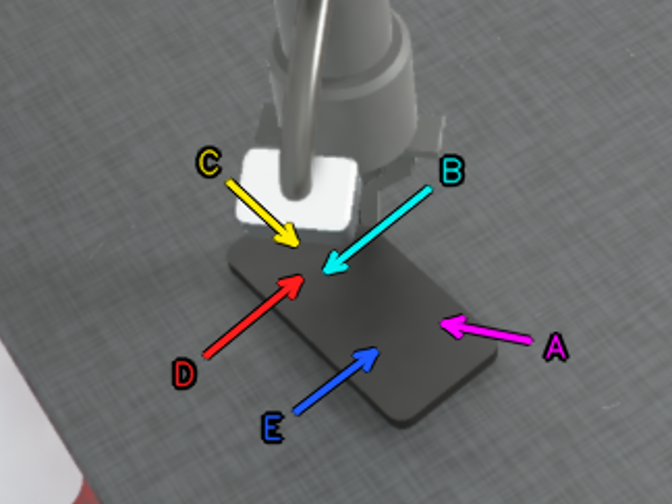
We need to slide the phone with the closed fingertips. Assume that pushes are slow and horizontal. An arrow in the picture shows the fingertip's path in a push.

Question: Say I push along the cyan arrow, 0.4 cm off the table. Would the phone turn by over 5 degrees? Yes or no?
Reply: Yes
